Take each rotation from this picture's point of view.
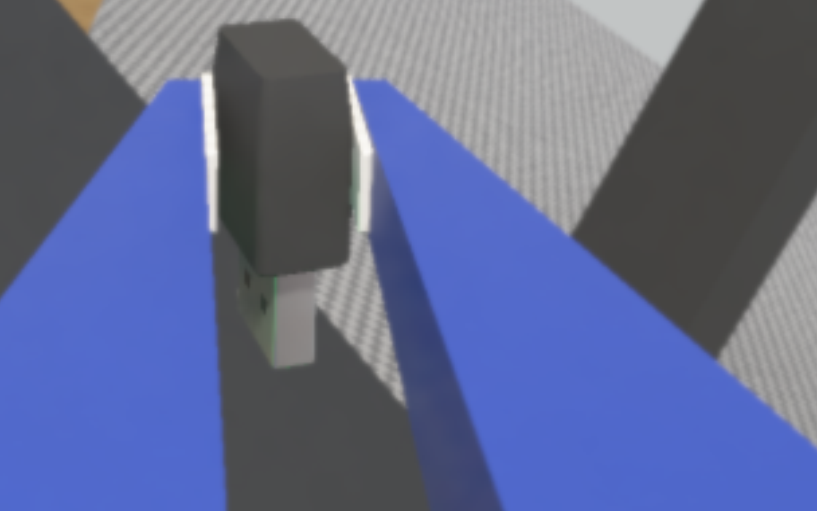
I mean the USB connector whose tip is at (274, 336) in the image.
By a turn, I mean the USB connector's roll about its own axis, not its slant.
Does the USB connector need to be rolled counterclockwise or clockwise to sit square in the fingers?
Clockwise
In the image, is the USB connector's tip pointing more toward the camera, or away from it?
Away
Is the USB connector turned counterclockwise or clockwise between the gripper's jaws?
Counterclockwise
